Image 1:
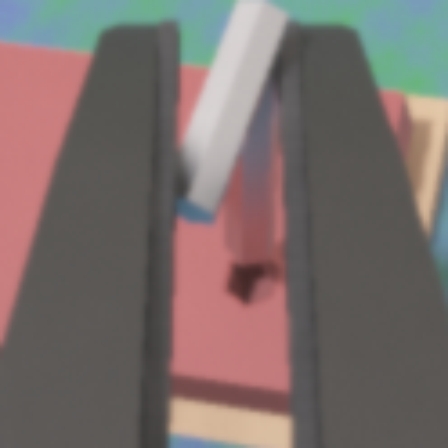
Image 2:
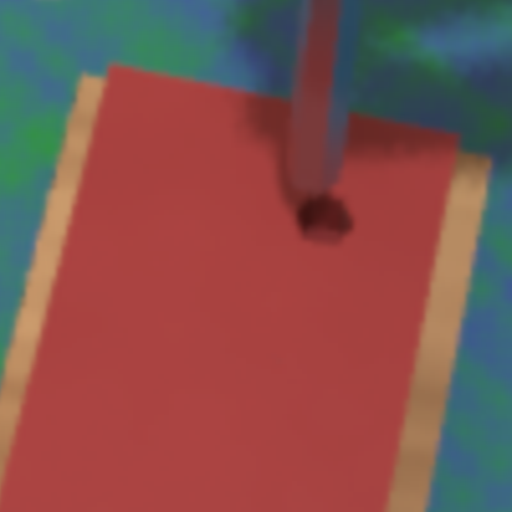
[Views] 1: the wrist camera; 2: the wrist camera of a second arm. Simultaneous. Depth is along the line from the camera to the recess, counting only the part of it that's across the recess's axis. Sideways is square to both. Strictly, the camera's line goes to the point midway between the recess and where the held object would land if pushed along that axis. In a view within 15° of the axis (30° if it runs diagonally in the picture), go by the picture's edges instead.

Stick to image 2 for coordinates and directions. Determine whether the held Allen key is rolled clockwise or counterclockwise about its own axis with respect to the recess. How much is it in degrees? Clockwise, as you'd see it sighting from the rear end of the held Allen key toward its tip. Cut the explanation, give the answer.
Clockwise, 7 degrees
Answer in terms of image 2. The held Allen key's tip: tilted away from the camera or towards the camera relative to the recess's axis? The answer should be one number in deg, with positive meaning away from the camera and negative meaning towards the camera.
-11
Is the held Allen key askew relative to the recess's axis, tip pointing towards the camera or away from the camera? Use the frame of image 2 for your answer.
Towards
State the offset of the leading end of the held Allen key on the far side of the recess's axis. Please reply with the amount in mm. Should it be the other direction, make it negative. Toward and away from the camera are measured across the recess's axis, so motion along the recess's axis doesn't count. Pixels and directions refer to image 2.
0.5
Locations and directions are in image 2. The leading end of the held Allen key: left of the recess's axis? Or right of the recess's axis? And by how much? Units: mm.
Left, 1.0 mm
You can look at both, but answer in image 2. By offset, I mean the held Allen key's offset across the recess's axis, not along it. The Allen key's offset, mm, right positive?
-1.0 mm
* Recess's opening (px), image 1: (251, 279)
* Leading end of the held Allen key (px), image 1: (250, 243)
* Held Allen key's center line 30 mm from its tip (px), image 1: (253, 51)
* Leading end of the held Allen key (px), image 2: (312, 175)
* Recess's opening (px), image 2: (324, 217)
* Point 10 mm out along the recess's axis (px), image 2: (334, 133)
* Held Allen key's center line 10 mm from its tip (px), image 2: (324, 63)
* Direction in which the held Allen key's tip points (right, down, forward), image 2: [-0.13, 0.54, 0.83]
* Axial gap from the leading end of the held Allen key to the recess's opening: 4.0 mm
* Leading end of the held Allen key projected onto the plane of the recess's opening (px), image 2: (309, 208)
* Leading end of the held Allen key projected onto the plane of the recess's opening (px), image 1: (260, 265)
